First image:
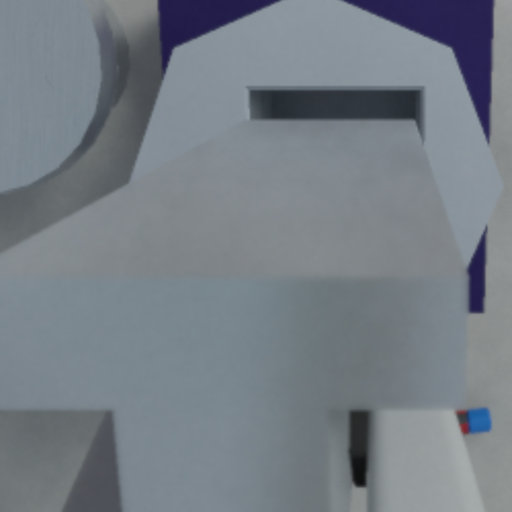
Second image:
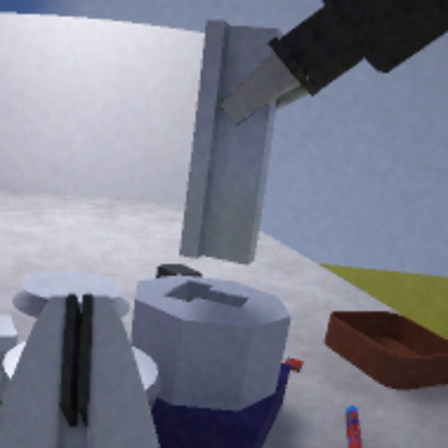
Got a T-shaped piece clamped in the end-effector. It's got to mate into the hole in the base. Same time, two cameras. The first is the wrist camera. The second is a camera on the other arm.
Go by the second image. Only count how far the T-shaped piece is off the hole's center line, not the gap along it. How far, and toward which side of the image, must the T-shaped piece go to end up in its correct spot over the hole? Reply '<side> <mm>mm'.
left 2.7mm

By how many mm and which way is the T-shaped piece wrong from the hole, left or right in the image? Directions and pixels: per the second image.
2.7 mm right

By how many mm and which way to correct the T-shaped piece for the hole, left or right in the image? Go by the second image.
2.7 mm left
